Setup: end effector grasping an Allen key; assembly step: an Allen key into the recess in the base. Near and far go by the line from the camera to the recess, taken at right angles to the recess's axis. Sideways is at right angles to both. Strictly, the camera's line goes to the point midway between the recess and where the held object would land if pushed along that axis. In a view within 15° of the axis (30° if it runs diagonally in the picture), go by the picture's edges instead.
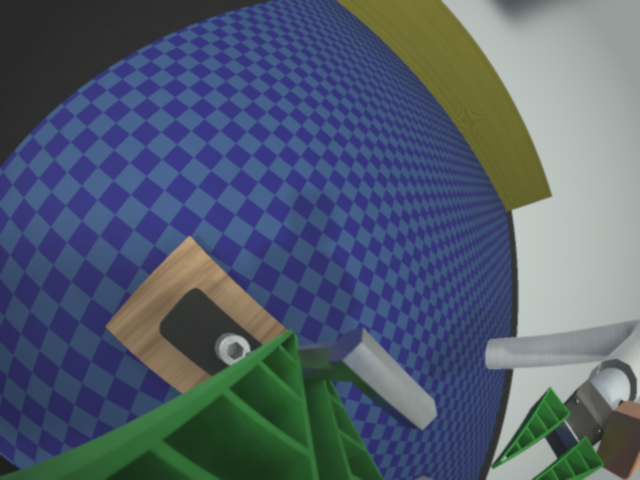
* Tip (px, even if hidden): (253, 360)
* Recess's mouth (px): (235, 350)
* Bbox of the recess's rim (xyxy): [227, 342, 243, 359]
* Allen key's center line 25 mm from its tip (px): (273, 361)
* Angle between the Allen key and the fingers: 48 deg
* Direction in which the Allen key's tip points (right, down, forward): [-0.53, 0.40, 0.75]
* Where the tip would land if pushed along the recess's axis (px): (235, 351)
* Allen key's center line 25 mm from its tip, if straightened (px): (277, 372)
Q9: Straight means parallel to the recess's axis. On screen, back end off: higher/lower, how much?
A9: Higher, 7°
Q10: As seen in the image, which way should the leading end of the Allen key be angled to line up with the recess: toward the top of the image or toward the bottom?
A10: top
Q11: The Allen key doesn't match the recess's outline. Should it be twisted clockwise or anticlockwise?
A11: anticlockwise
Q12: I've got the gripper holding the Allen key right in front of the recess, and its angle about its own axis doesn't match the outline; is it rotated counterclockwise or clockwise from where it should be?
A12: It's rotated 8° clockwise from where it should be.
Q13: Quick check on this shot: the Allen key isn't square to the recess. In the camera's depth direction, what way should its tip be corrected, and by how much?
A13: Toward the camera, 7°
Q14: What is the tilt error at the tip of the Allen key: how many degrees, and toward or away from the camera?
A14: 7° away from the camera
